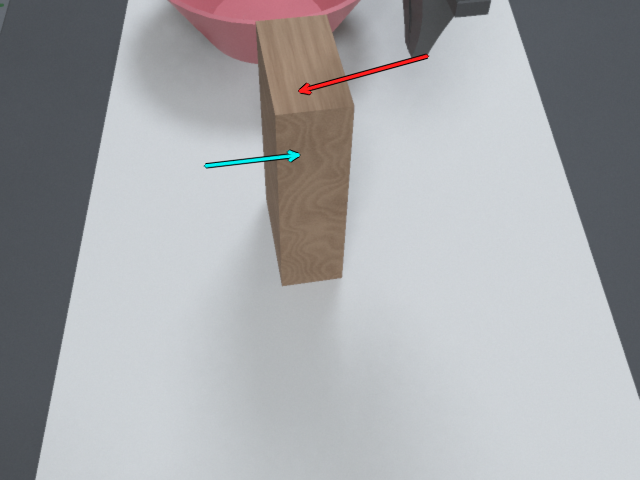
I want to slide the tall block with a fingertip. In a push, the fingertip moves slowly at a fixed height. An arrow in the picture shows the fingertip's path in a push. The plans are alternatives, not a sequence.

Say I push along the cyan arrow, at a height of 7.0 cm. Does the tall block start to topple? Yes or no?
Yes

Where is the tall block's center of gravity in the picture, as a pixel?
[302, 160]

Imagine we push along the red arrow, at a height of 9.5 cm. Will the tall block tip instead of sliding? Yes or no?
Yes
